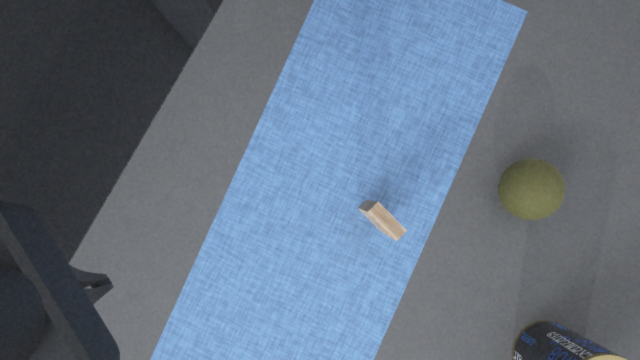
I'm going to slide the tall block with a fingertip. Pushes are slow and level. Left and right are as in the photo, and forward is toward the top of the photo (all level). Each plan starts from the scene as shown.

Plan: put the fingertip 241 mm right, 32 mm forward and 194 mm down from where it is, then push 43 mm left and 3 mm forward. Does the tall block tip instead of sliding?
No.

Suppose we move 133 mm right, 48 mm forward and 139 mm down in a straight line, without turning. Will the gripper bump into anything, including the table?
No.

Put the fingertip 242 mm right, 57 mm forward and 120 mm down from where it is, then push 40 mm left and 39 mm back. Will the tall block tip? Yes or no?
Yes
